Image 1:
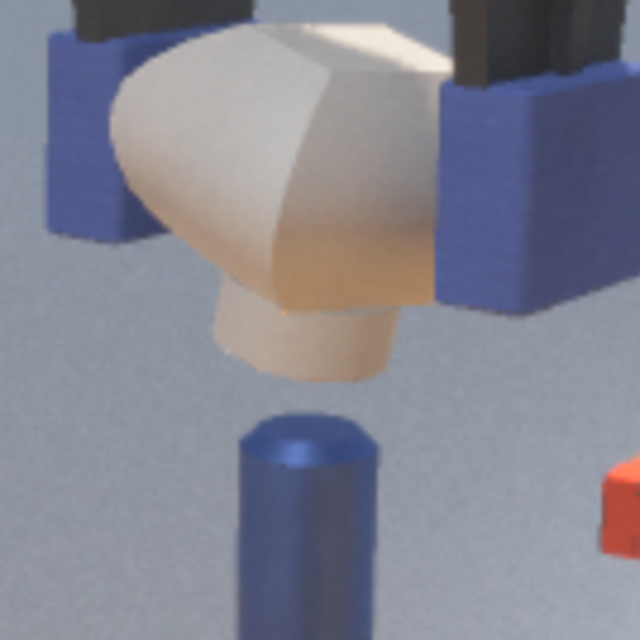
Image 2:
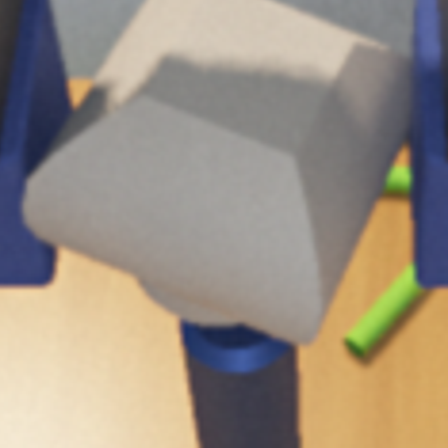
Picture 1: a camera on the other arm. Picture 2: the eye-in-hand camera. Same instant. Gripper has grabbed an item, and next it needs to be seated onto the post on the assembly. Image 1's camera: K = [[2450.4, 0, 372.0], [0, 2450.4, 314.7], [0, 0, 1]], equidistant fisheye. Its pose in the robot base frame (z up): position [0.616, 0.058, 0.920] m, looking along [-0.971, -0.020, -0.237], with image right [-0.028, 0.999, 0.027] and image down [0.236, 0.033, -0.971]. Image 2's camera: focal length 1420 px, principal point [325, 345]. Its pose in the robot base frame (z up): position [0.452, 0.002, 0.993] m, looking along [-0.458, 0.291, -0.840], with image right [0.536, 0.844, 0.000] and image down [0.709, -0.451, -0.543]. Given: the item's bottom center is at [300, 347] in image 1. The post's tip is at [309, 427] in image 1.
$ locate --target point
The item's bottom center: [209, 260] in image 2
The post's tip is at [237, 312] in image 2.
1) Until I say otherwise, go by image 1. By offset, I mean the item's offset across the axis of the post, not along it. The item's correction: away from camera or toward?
Toward the camera.
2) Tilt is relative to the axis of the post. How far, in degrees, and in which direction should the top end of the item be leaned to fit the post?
9° to the left
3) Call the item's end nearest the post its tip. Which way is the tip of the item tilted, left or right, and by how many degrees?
Left, 9 degrees
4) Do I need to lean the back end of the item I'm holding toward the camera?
No.
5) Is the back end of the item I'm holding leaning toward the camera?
Yes.
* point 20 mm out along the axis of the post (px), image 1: [313, 247]
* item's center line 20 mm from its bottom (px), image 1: [334, 175]
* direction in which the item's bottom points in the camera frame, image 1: [-0.19, 0.92, 0.33]
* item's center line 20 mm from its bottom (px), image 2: [232, 155]
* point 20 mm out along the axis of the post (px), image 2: [228, 215]
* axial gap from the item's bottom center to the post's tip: 7.9 mm
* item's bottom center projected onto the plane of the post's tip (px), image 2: [213, 297]
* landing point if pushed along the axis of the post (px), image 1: [299, 417]
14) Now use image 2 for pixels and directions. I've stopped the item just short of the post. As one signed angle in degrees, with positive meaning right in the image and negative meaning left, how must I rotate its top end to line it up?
-11°
